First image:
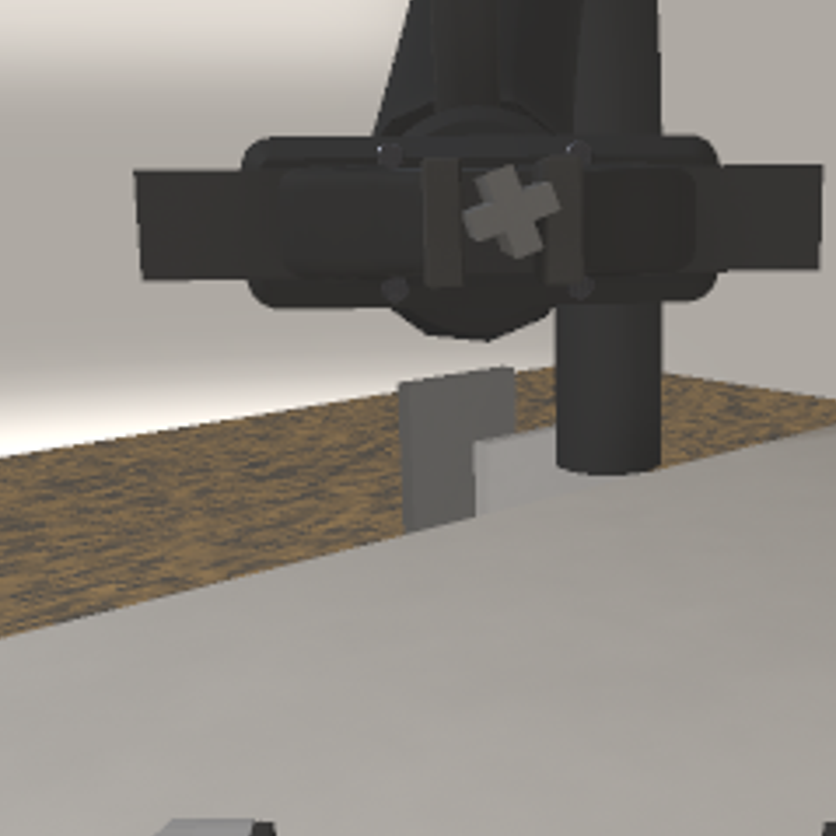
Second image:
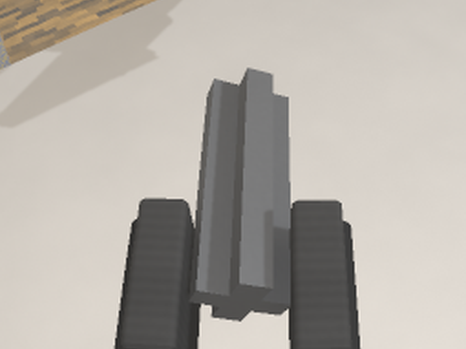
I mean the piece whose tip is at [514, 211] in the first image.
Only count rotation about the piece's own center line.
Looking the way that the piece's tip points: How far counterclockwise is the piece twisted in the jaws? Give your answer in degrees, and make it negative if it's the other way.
-20.3
